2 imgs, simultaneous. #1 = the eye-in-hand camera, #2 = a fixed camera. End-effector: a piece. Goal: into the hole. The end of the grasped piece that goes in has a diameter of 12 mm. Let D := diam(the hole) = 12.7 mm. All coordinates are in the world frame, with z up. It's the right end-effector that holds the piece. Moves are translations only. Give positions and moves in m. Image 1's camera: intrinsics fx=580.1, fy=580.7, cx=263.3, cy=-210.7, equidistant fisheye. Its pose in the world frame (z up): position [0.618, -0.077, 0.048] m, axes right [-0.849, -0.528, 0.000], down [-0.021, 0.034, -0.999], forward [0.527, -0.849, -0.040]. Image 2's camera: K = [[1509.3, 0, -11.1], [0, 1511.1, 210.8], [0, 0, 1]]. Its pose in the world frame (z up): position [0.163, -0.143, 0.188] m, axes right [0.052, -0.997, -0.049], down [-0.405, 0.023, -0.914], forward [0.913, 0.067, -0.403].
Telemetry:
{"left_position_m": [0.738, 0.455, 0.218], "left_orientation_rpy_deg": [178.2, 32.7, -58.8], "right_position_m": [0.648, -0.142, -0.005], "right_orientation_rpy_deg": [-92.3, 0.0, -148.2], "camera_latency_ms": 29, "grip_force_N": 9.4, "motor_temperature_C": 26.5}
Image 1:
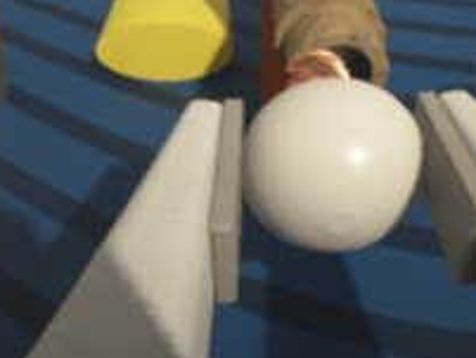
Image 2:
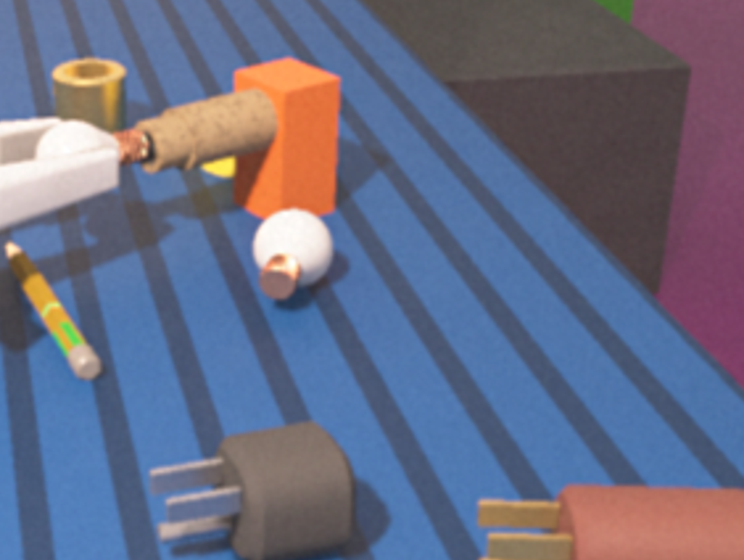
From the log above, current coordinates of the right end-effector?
[0.648, -0.142, -0.005]
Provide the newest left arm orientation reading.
[178.2, 32.7, -58.8]
